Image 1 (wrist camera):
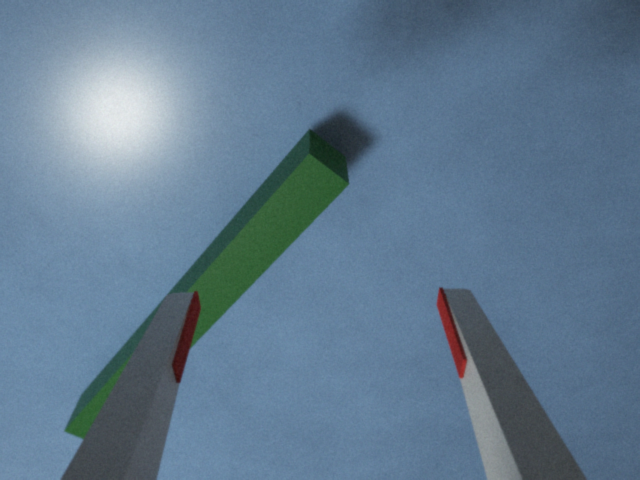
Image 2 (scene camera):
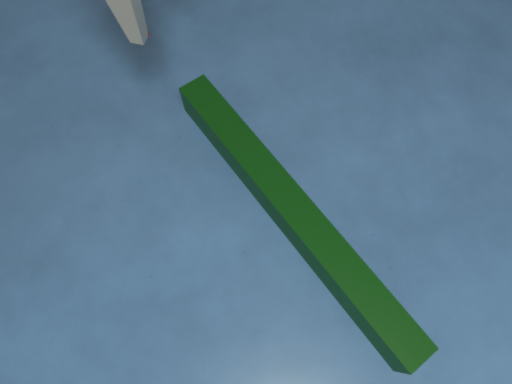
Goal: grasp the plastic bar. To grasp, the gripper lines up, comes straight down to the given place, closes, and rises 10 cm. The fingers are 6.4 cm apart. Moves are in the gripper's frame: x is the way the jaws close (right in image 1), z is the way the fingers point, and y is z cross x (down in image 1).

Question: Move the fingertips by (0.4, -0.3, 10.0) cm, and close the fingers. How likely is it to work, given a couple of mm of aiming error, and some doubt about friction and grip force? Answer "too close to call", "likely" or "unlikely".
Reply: unlikely
